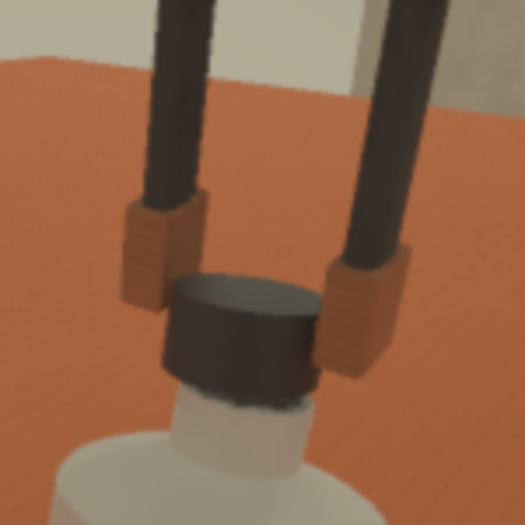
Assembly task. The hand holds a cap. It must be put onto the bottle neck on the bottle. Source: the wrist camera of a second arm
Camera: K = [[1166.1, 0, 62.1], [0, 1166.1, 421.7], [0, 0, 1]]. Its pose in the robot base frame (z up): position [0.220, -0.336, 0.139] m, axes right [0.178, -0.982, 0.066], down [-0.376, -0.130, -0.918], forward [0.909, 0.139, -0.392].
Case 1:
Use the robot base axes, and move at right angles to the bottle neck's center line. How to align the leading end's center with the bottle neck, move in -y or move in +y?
-y

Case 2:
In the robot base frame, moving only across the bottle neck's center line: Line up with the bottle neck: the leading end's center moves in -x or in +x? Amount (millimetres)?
Unclear from this view: probably between 6.0 mm -x and 4.0 mm +x. I'd look again from closer, or from another side.

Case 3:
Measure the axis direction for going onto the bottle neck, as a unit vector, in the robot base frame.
[-0.07, 0.08, -0.99]

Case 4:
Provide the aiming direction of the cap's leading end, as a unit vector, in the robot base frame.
[-0.06, 0.03, -1.00]

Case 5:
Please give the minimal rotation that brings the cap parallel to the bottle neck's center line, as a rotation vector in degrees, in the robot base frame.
[3, 1, 0]

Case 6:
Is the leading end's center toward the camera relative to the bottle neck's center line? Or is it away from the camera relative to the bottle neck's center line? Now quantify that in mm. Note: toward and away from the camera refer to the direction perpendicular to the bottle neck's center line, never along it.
Hard to tell from this view: probably between 3.0 mm toward and 7.0 mm away. A closer look or another angle would help.

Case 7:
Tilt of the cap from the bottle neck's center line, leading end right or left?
right

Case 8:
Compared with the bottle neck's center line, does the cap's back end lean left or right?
left

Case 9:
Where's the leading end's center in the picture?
(238, 373)

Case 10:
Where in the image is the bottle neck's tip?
(248, 388)

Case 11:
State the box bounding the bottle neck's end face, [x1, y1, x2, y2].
[184, 367, 312, 412]

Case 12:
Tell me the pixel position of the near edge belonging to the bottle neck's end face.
(244, 407)

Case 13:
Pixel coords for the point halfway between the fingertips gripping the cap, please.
(251, 321)

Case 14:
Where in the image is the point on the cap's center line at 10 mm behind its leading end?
(247, 320)

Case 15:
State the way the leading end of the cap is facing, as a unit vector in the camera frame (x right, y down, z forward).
[-0.10, 0.94, 0.34]

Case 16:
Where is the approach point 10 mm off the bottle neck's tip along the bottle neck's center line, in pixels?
(260, 336)

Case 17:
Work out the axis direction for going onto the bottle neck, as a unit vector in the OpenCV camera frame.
[-0.16, 0.93, 0.33]

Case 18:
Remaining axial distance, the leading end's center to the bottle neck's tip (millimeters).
2.3 mm

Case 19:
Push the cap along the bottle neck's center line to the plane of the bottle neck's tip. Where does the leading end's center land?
(236, 385)
